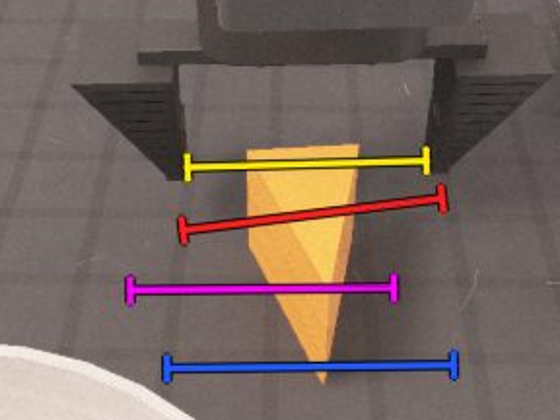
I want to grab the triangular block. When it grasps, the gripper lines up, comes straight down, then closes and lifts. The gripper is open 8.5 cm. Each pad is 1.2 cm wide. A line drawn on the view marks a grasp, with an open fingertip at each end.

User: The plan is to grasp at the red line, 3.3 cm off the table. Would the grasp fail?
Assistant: No
